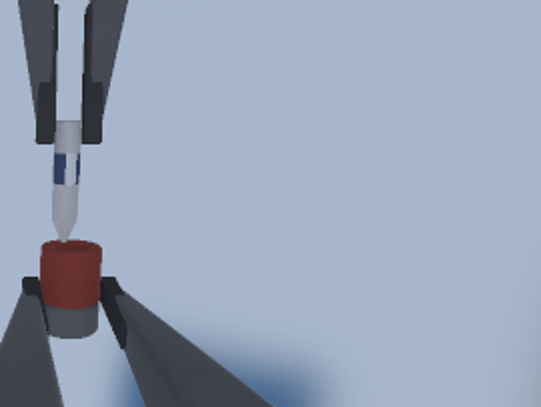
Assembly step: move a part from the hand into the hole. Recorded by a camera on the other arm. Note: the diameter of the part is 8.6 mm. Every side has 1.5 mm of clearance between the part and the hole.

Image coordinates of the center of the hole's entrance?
[71, 246]
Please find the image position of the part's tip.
[63, 241]
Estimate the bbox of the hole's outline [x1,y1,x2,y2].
[54, 242, 88, 250]
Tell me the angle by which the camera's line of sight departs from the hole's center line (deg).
76 deg
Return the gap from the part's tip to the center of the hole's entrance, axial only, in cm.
0.18 cm
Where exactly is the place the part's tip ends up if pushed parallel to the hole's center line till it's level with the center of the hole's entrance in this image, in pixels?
[63, 246]
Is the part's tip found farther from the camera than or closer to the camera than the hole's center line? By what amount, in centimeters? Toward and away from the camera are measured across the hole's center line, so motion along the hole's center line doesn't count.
Unclear from this view: somewhere between 0.60 cm closer and 0.60 cm farther. I'd look again from closer, or from another side.
